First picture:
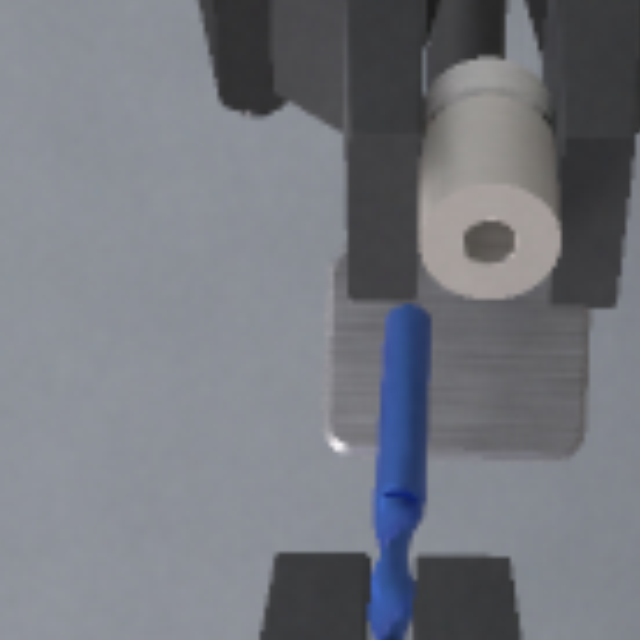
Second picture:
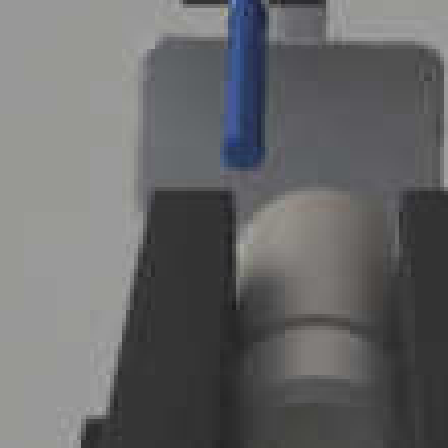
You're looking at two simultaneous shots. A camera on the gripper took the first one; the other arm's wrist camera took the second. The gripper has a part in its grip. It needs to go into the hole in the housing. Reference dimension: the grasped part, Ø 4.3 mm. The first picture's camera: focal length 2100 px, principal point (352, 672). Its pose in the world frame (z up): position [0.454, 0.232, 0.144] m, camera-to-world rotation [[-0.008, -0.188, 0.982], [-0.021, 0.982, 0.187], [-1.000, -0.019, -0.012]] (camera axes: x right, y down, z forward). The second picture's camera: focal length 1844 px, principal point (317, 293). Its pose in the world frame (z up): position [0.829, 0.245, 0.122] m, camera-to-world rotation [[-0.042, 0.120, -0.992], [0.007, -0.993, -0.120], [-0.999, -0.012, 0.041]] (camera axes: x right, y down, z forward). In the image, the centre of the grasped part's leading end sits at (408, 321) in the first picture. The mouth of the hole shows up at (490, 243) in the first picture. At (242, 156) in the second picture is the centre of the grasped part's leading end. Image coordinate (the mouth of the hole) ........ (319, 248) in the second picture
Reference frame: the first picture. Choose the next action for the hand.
Tilt the part's rear end 2.7° away from the viewer, pivoting on its leading end. Move the part 7.7 mm to the right and 4.6 mm away from the viewer. Then push it straight in.
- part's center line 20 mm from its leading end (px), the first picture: (401, 459)
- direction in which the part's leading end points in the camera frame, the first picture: [0.05, -0.71, 0.71]
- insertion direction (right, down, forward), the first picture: [0.03, -0.74, 0.67]
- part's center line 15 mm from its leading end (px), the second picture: (246, 70)
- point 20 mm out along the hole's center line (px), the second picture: (322, 110)
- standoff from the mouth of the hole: 18.1 mm
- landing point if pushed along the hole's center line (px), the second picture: (233, 282)
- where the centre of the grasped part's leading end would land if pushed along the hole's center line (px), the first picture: (410, 205)

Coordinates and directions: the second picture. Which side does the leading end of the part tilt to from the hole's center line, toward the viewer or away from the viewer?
toward
